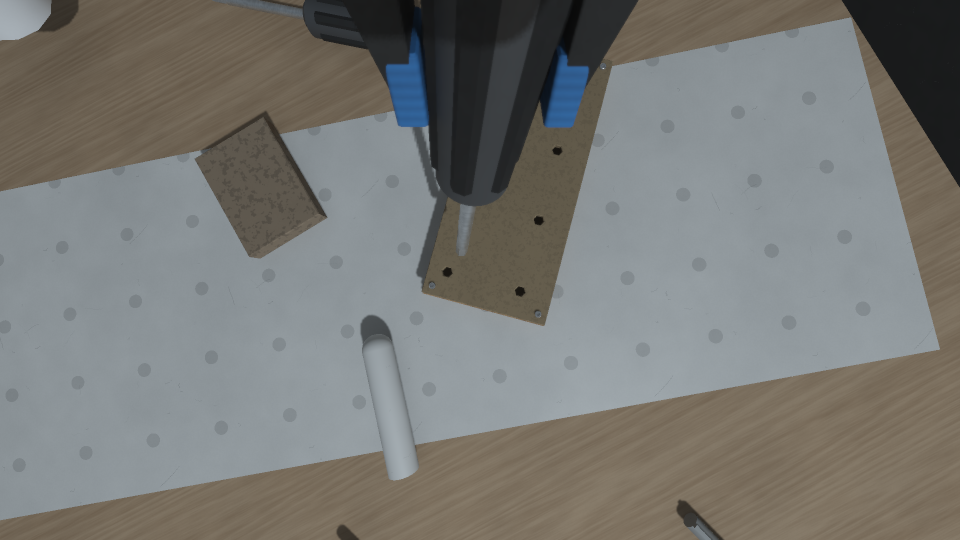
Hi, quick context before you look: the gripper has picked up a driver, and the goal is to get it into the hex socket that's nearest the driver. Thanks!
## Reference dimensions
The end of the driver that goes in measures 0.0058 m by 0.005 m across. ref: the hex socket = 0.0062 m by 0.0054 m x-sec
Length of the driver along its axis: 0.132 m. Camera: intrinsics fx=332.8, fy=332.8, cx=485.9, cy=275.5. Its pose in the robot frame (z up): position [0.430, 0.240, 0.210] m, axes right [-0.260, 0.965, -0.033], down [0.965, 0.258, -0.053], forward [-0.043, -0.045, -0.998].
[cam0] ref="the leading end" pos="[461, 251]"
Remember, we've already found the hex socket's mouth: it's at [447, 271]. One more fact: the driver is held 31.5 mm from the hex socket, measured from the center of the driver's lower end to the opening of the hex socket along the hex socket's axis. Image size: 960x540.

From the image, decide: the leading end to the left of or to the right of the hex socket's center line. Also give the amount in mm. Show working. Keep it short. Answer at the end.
Leading end at [461, 251], hex socket at [447, 271]
Gap along the axis ≈ 31.5 mm
Pushed straight in, it lands at [467, 258]
Its miss has a component of 20.0 px to the right
Scale that way ≈ 1.68 px/mm
Offset = 20.0 / 1.68 = 11.9 mm
Answer: right, 11.9 mm

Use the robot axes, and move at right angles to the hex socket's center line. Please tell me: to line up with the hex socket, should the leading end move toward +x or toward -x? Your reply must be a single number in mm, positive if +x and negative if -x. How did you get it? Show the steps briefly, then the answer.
Move to the right ≈ -11.9 mm, along [-0.26, 0.97, 0.00]
Move toward the bottom of the picture ≈ 7.9 mm, along [0.97, 0.26, 0.00]
x: -11.9 × -0.26 + 7.9 × 0.97 = 10.8 mm
Answer: +10.8

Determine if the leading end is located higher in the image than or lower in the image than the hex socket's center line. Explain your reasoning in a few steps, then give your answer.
Leading end at [461, 251], hex socket at [447, 271]
Gap along the axis ≈ 31.5 mm
Pushed straight in, it lands at [467, 258]
Its miss has a component of 13.3 px toward the top of the picture
Scale that way ≈ 1.68 px/mm
Offset = 13.3 / 1.68 = 7.9 mm
Answer: higher

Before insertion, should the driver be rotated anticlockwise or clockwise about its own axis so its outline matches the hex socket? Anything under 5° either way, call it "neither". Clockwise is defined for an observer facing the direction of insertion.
clockwise

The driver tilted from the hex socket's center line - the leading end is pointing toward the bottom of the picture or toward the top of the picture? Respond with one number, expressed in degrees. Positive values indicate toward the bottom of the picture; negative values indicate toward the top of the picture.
+13

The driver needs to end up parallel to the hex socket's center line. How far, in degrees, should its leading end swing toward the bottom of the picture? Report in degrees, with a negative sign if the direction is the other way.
-13

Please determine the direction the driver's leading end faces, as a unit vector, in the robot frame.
[0.26, -0.09, -0.96]

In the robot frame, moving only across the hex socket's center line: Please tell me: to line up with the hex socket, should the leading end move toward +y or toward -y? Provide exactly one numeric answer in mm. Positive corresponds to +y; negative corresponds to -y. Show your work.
Move to the right ≈ -11.9 mm, along [-0.26, 0.97, 0.00]
Move toward the bottom of the picture ≈ 7.9 mm, along [0.97, 0.26, 0.00]
y: -11.9 × 0.97 + 7.9 × 0.26 = -9.5 mm
Answer: -9.5

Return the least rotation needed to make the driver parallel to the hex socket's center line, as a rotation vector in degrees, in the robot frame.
[5, 15, 0]

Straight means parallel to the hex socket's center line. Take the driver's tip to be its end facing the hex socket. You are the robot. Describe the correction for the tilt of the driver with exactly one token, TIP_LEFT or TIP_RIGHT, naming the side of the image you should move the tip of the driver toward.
TIP_RIGHT

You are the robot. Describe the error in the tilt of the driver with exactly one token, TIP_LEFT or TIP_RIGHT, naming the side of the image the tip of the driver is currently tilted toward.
TIP_LEFT

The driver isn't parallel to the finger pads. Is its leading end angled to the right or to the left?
left

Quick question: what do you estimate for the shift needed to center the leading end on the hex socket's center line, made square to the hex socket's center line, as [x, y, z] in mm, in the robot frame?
[10.7, -9.5, 0.0]

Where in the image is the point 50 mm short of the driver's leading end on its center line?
[468, 202]

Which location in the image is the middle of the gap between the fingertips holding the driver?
[485, 104]

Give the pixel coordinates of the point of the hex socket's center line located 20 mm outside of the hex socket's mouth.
[441, 269]

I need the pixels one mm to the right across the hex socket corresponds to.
1.7

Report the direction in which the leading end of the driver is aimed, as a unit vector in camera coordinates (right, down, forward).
[-0.12, 0.28, 0.95]

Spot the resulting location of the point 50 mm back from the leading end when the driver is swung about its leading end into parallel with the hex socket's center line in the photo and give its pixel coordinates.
[446, 233]

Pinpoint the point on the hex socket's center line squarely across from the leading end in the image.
[437, 267]
